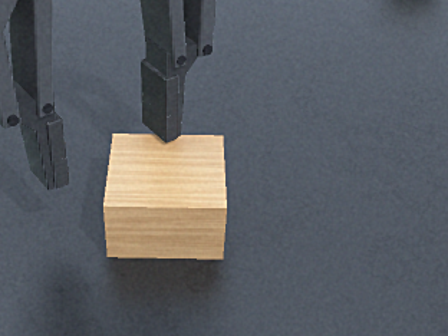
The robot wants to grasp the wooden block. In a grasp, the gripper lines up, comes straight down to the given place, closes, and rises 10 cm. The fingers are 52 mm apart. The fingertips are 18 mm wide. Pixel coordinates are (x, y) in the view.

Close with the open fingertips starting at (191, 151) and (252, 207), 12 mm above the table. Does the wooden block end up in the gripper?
No.
